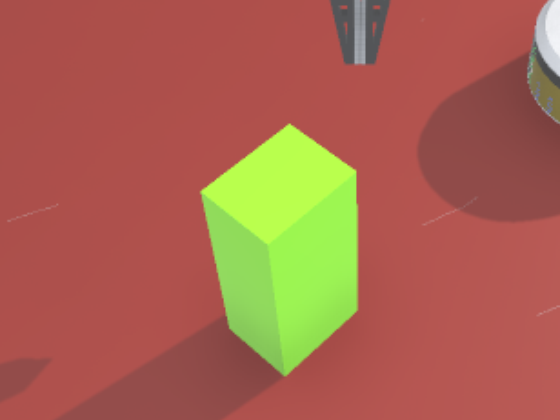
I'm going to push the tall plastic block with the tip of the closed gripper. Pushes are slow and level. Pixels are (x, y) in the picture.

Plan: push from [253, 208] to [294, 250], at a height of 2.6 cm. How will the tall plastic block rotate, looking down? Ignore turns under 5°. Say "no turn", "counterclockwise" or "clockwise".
clockwise
